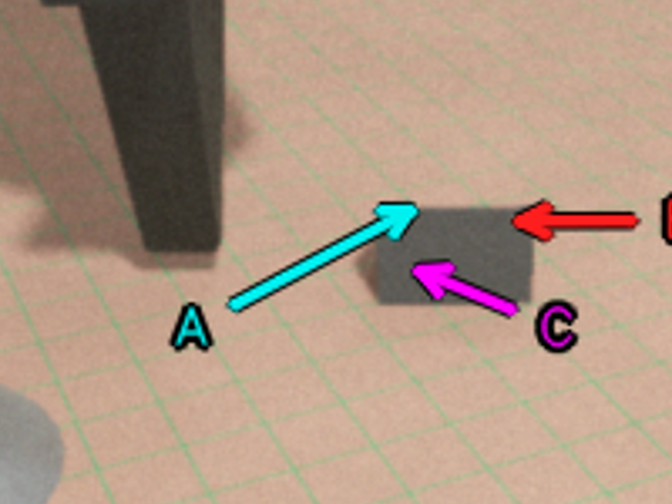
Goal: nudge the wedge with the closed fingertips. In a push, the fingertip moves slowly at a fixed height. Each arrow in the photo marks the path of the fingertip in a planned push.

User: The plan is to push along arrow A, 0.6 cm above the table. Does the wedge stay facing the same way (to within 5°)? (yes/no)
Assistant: no
